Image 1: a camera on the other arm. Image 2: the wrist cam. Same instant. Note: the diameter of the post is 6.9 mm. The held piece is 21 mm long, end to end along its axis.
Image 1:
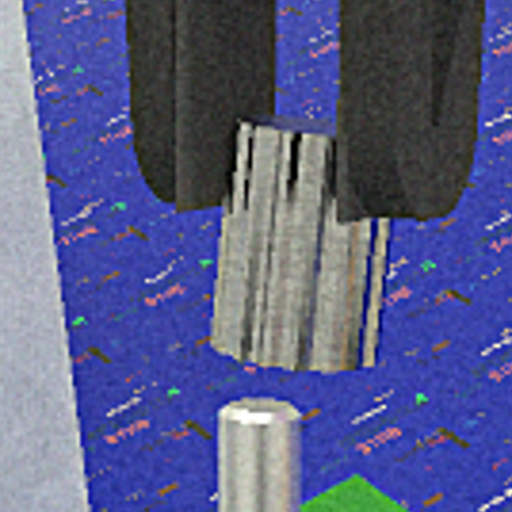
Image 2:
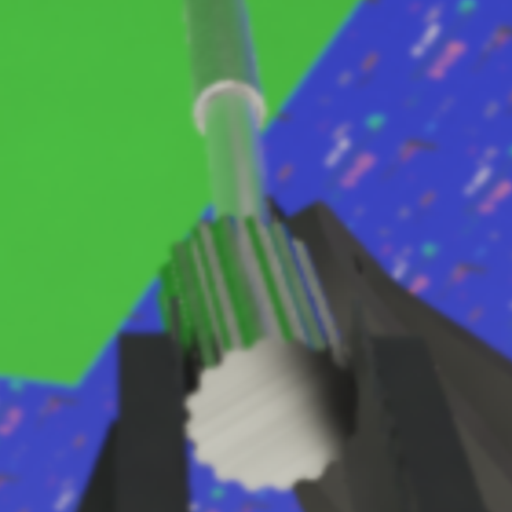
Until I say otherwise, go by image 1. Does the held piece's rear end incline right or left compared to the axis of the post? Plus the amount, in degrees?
right, 5°
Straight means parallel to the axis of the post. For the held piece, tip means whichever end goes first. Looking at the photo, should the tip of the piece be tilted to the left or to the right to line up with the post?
To the right.
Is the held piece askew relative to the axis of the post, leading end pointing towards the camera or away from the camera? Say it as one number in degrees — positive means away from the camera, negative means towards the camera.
3
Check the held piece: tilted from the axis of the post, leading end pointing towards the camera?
no
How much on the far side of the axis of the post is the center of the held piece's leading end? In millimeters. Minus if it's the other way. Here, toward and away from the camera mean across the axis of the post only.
13.0
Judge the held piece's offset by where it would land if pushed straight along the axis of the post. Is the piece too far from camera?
Yes
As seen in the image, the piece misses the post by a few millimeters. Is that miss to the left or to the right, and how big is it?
To the right, 2.9 mm
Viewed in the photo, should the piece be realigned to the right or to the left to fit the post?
Left
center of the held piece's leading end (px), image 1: [294, 351]
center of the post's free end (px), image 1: [260, 405]
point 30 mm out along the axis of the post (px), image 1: [263, 49]
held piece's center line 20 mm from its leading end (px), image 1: [315, 134]
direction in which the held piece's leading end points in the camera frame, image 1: [-0.08, 0.99, 0.15]
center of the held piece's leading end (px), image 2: [234, 283]
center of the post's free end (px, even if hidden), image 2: [266, 383]
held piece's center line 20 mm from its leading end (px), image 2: [272, 409]
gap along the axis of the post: 2.3 mm
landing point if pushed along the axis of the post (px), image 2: [233, 270]
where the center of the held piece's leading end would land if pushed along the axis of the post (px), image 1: [293, 376]
